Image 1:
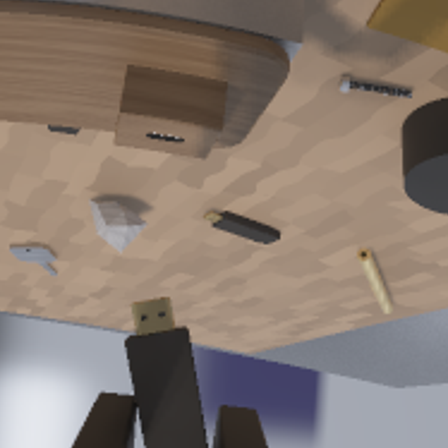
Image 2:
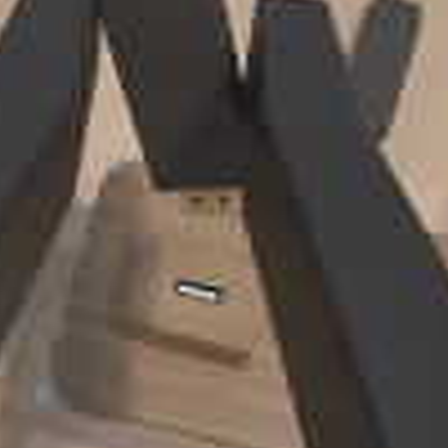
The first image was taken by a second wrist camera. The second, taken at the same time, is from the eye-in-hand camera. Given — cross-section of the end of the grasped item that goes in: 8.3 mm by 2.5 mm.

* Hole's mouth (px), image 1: [165, 137]
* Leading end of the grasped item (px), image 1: [150, 299]
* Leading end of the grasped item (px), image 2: [215, 208]
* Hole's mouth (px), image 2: [199, 291]
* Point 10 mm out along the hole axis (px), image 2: [204, 273]
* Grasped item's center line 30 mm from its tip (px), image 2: [172, 46]
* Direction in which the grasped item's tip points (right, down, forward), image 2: [0.19, 0.70, 0.69]
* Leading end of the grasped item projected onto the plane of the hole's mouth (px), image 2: [194, 290]
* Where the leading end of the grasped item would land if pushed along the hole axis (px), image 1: [169, 138]

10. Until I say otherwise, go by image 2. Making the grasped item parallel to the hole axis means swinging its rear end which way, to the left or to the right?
Right

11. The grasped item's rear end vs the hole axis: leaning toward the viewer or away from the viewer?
Away

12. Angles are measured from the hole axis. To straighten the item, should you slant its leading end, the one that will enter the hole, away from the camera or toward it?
away

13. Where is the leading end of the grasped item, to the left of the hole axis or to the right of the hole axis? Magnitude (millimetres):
Left, 0.9 mm

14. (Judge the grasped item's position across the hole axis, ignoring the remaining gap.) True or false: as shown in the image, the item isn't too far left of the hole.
False
